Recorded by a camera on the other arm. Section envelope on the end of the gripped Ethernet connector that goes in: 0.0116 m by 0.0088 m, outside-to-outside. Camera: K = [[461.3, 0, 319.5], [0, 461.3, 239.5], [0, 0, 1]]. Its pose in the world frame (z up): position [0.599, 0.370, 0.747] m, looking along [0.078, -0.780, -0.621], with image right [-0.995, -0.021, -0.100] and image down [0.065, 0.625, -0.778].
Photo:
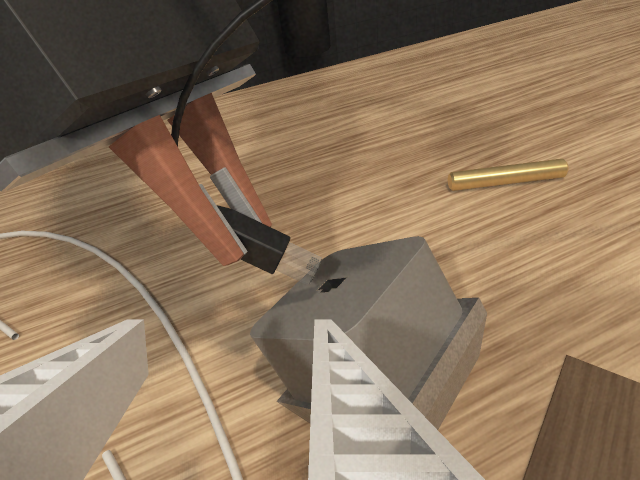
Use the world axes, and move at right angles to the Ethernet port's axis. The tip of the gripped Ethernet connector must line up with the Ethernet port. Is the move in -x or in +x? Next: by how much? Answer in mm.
1.9 mm -x
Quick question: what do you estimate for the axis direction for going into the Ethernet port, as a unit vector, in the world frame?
[-0.42, 0.30, -0.85]
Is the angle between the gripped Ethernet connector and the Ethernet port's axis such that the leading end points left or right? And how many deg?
32.7° right
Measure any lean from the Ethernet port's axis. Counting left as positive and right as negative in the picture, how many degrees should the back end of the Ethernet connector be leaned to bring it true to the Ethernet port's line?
-32.7°
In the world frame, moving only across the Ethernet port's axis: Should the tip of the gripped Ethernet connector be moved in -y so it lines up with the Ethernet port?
Yes
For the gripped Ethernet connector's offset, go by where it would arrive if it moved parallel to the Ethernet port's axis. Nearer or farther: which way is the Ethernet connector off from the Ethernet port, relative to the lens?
Nearer
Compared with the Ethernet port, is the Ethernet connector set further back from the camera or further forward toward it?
Further forward
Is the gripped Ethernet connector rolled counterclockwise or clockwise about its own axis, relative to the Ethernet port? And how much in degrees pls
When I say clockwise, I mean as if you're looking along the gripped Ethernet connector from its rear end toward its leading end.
17.4° counterclockwise
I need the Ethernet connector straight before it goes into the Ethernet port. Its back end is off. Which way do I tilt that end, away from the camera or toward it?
Toward the camera.
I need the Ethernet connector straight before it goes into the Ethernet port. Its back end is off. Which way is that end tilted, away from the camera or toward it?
Away from the camera.
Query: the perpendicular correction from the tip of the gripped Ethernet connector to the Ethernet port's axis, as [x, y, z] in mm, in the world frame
[-1.9, -4.8, -0.8]
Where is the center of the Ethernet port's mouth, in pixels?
(332, 283)
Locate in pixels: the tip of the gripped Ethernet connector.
(315, 271)
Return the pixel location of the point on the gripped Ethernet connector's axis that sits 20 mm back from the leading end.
(271, 250)
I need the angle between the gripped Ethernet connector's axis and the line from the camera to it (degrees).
84.6
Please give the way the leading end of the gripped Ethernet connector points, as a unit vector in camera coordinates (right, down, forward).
[0.90, 0.43, 0.07]
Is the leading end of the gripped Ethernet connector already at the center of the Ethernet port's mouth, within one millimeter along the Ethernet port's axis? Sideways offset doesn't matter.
No
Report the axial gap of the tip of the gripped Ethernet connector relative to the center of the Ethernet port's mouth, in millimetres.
10.0
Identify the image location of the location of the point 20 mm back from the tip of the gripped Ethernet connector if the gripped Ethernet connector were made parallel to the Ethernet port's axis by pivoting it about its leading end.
(290, 231)
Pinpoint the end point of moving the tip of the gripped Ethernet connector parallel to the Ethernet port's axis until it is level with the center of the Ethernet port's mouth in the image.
(327, 291)
